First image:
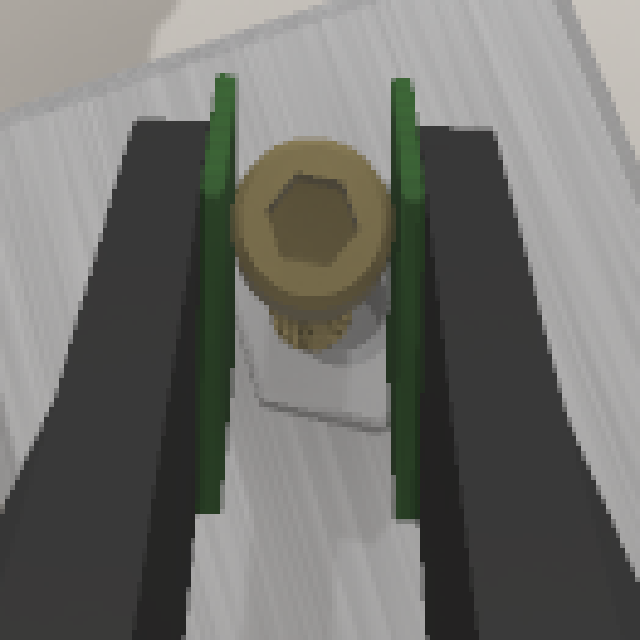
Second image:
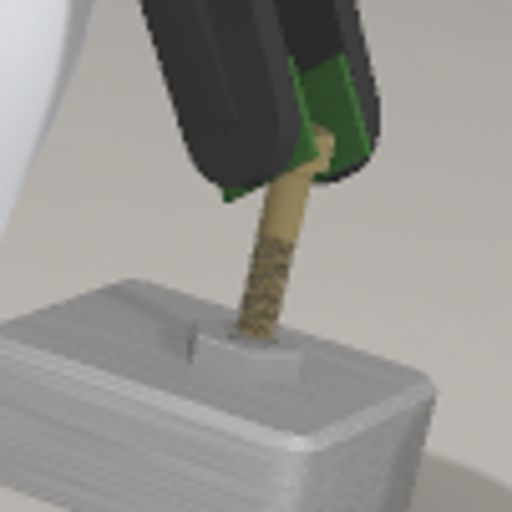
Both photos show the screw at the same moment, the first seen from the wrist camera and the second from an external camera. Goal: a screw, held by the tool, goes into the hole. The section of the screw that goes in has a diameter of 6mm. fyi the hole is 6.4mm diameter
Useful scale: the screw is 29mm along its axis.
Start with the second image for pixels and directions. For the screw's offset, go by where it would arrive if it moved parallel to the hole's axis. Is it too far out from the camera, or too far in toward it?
Too far out from the camera, 2.1 mm.

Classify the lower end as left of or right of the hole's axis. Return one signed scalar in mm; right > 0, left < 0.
0.9

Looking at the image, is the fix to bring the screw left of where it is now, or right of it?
The fix is to bring it left.
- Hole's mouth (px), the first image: (341, 297)
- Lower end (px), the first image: (310, 306)
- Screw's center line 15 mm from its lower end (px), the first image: (311, 266)
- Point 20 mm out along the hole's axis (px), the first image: (347, 240)
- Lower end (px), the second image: (255, 331)
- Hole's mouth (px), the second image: (247, 335)
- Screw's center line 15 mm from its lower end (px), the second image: (278, 229)
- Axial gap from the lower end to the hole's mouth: 0.2 mm
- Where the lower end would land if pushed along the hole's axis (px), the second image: (255, 333)
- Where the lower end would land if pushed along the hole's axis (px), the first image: (310, 307)
